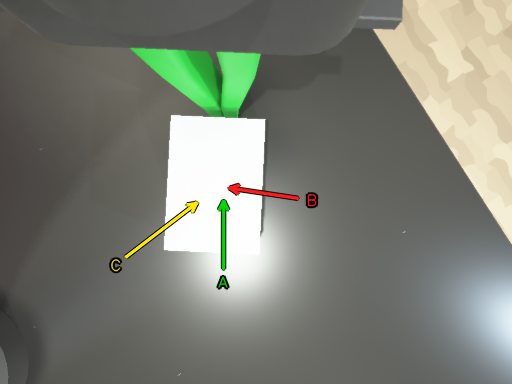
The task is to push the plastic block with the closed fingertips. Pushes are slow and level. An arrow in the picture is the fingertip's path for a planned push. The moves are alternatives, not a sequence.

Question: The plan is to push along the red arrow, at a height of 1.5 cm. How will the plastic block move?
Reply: It slides along with almost no turn.

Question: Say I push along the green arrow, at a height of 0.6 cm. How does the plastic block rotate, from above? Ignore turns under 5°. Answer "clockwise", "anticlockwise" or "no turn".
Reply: no turn
